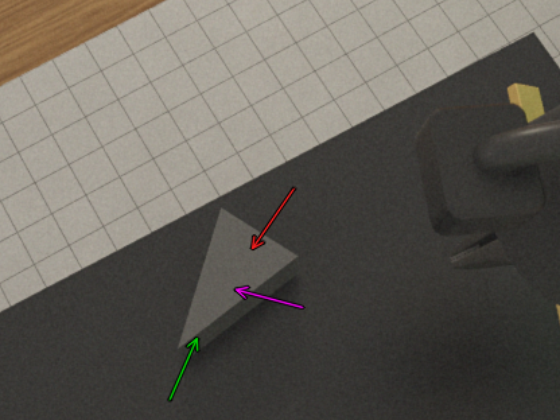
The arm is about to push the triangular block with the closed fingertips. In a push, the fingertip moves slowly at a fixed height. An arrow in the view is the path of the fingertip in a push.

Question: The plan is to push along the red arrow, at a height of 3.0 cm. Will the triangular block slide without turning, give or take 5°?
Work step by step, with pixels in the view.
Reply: The push goes from (293, 188) to (252, 248).
In the view, it goes mostly down.
The center of mass is at (234, 278). Projected to the push's height, it's at (233, 273).
The push's line passes through the center of mass.
Pushing down, through the center of mass, slides it with almost no turn.
Answer: Yes.
